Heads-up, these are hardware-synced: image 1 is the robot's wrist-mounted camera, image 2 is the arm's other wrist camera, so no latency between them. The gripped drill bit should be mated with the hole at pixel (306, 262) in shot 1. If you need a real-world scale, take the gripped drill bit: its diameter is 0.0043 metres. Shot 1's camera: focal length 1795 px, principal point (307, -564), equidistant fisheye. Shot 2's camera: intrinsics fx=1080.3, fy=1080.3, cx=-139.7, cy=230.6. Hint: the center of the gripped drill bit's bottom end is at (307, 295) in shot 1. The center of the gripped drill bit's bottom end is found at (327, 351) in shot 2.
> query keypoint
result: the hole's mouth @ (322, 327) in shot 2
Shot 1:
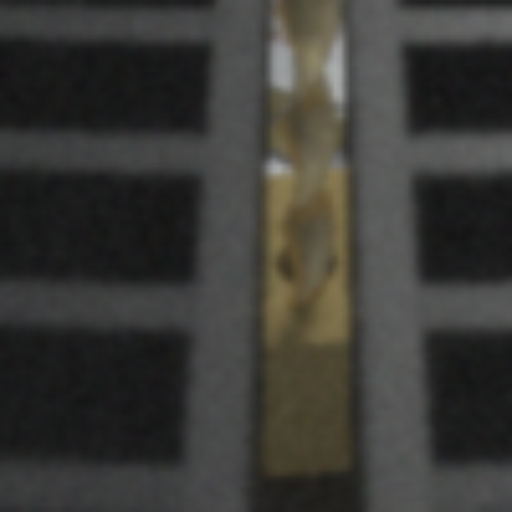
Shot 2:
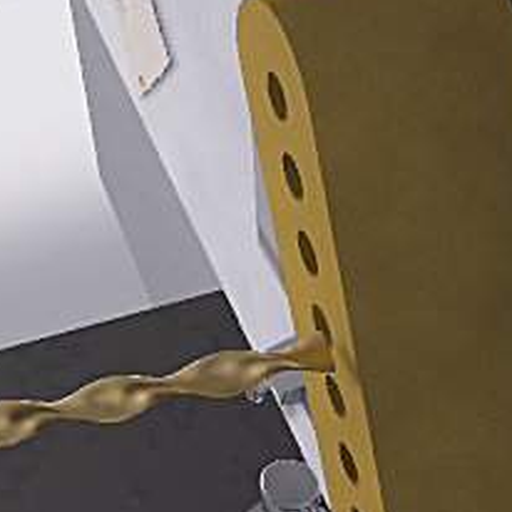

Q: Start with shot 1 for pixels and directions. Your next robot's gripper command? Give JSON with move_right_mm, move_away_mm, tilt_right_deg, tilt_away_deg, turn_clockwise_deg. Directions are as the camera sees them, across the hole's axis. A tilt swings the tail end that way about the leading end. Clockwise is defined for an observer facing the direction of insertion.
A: {"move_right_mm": 0.1, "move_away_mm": 4.4, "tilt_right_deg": -3, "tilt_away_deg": 0, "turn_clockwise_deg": 0}
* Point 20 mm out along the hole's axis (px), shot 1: (293, 81)
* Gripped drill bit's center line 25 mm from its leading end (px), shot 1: (307, 58)
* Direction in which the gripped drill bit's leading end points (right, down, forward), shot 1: [0.00, 0.92, 0.38]
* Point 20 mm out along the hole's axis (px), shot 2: (123, 379)
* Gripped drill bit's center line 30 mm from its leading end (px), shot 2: (18, 420)
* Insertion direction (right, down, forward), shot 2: [0.95, -0.28, -0.12]
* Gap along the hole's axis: 1 mm
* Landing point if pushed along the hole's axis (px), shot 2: (340, 348)
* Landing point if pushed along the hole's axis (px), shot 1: (307, 305)
